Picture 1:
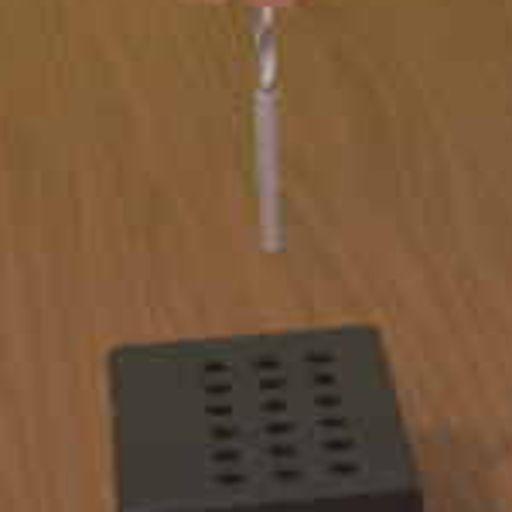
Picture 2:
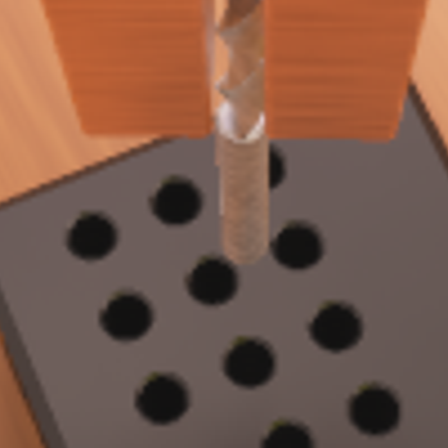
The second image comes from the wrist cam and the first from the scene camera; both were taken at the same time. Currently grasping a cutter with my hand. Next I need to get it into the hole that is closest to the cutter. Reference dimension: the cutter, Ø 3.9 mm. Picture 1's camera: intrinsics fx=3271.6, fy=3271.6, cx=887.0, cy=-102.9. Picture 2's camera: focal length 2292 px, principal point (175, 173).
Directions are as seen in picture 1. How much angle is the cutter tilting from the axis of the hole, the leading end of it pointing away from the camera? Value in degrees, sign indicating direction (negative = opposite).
0
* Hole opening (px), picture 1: (279, 426)
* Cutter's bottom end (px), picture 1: (272, 248)
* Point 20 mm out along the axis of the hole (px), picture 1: (275, 318)
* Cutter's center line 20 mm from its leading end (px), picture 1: (268, 137)
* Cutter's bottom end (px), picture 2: (245, 244)
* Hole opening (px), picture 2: (249, 361)
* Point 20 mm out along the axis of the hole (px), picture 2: (247, 296)
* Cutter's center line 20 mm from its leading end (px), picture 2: (243, 156)
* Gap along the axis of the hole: 33.0 mm
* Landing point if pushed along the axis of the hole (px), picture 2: (248, 359)
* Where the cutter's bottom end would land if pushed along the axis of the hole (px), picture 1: (280, 426)
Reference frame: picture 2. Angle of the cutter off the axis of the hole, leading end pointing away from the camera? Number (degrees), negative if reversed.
0
